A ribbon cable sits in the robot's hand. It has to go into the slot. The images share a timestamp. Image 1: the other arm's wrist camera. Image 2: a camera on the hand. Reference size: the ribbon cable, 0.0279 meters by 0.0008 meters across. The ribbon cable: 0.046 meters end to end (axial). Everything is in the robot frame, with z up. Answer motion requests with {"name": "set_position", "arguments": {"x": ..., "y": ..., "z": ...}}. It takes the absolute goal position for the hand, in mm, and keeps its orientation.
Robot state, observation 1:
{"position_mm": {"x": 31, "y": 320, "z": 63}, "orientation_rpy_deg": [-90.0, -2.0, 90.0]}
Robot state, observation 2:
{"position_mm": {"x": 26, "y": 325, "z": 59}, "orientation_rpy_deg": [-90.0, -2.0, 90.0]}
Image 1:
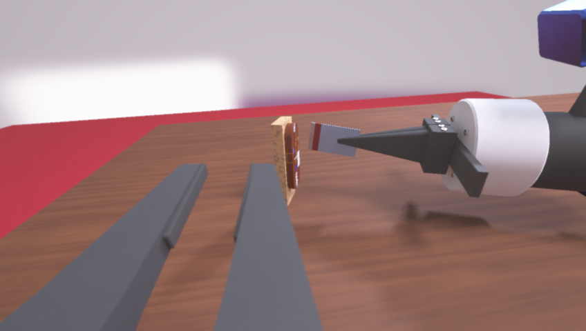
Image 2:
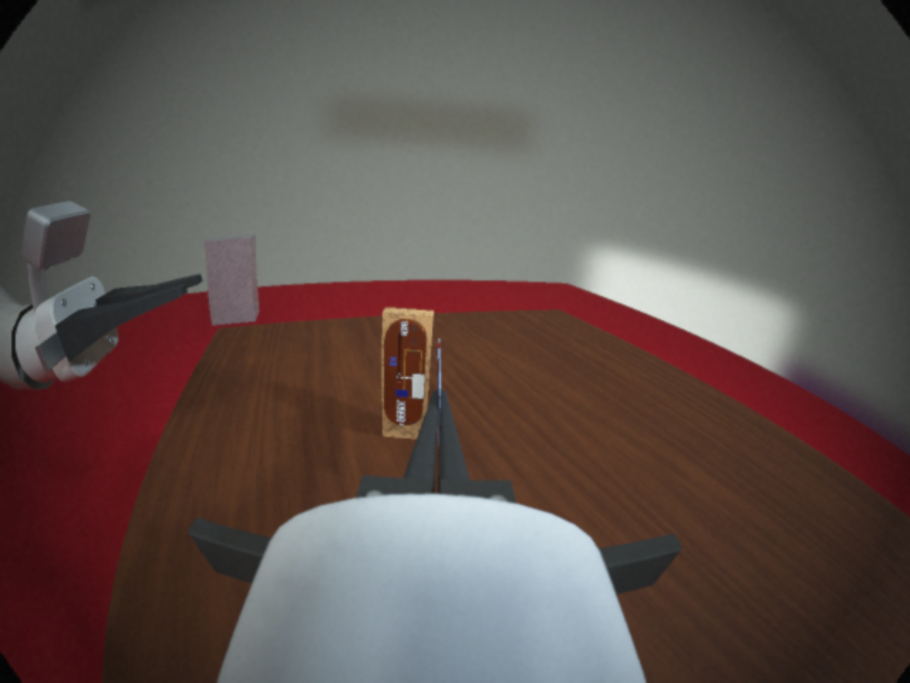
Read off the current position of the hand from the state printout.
{"x": 26, "y": 325, "z": 59}
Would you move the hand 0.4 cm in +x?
{"name": "set_position", "arguments": {"x": 30, "y": 325, "z": 59}}
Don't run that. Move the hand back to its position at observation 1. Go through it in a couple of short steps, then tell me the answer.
Now at {"x": 26, "y": 325, "z": 59}
Move by {"x": 5, "y": -5, "z": 4}
x: 26 + 5 = 31
y: 325 - 5 = 320
z: 59 + 4 = 63
Answer: {"name": "set_position", "arguments": {"x": 31, "y": 320, "z": 63}}
